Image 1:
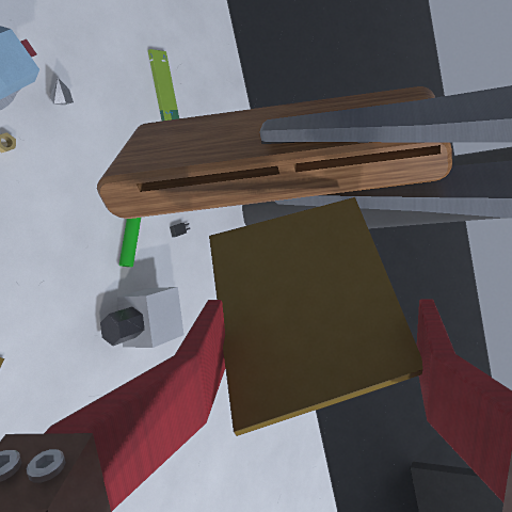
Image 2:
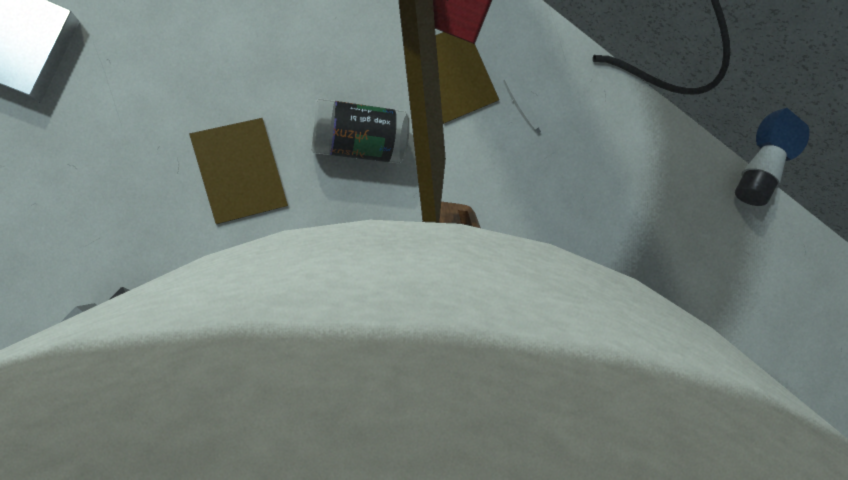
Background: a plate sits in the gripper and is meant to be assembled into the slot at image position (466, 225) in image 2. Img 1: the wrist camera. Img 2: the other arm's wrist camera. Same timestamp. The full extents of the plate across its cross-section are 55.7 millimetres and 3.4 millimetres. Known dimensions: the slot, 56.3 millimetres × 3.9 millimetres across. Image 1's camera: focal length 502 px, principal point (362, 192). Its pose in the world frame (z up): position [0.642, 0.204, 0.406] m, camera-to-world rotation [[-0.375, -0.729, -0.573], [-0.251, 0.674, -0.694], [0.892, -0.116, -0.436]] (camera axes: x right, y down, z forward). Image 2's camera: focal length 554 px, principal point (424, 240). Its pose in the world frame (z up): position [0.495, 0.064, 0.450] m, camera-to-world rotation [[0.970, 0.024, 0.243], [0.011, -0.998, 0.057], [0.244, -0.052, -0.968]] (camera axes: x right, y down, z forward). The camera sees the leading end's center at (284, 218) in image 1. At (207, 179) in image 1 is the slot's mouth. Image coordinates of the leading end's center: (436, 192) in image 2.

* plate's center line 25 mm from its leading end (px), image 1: (298, 270)
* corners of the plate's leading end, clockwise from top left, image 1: (208, 235), (354, 196), (355, 202), (211, 240)
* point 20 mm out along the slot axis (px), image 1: (195, 210)
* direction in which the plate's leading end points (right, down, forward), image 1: [-0.30, -0.68, 0.67]
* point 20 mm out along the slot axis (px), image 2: (475, 168)
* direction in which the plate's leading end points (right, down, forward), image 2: [0.10, 0.88, 0.47]
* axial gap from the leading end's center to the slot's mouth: 14 mm
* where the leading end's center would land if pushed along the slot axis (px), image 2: (430, 241)
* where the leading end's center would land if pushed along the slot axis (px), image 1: (288, 195)

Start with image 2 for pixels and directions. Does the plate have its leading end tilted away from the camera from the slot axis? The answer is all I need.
yes

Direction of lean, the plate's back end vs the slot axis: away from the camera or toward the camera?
toward

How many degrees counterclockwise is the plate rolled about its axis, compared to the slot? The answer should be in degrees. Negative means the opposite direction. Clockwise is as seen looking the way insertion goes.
-3

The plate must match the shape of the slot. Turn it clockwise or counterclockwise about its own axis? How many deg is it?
3 degrees counterclockwise

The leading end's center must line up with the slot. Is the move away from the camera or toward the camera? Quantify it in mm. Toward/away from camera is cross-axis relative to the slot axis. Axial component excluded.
30 mm away

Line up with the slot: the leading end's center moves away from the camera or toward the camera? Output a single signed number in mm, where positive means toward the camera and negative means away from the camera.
-30

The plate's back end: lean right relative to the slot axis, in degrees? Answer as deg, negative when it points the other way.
-11

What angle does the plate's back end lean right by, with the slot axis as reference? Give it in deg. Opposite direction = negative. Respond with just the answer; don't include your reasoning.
-11

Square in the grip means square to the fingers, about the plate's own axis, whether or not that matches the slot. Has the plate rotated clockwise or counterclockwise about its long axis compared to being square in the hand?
counterclockwise

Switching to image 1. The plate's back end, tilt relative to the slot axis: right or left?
right

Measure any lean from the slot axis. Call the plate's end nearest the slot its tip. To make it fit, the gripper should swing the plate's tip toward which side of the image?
Right
